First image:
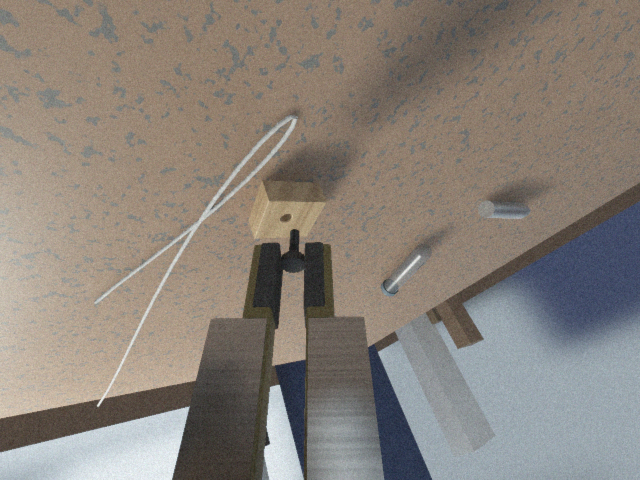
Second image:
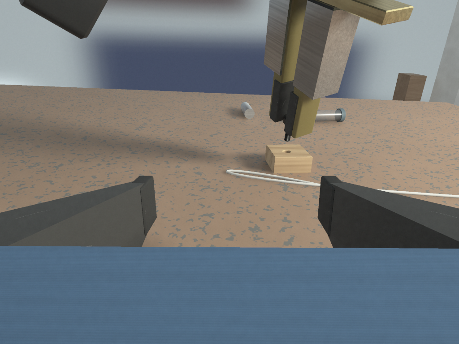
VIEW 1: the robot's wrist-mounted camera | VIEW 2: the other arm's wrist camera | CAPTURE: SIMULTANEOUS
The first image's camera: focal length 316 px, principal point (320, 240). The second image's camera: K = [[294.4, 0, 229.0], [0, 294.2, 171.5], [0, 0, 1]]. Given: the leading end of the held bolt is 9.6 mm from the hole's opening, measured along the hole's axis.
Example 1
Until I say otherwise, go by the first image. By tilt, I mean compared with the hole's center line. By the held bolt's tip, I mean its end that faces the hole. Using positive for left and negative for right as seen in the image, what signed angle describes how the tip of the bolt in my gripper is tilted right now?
-16°

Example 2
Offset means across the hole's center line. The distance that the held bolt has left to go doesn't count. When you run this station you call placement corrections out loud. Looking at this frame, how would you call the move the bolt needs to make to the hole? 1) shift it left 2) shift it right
1

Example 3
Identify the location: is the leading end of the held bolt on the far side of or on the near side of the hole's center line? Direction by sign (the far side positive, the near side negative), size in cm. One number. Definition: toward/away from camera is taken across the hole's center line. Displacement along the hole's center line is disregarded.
0.08

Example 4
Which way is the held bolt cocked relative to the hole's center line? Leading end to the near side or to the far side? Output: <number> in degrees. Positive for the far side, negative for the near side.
14

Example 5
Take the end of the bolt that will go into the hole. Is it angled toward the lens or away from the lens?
Away from the lens

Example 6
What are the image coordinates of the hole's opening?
(286, 218)

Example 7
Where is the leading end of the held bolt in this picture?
(294, 232)

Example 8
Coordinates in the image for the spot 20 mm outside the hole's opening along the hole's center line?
(297, 248)

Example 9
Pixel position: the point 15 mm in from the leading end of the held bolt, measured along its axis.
(293, 253)

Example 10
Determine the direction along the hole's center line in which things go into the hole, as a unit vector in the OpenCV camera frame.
[-0.33, -0.80, 0.50]

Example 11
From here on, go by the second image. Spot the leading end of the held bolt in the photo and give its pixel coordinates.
(287, 139)

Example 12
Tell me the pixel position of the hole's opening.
(286, 151)

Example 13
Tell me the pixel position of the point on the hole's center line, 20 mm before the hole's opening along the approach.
(289, 128)

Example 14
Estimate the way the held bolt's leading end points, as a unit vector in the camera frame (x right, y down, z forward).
[-0.01, 0.72, 0.70]

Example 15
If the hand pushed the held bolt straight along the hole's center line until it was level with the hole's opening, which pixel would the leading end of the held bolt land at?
(285, 150)

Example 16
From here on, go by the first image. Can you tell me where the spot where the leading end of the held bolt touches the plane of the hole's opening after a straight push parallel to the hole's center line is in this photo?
(289, 218)
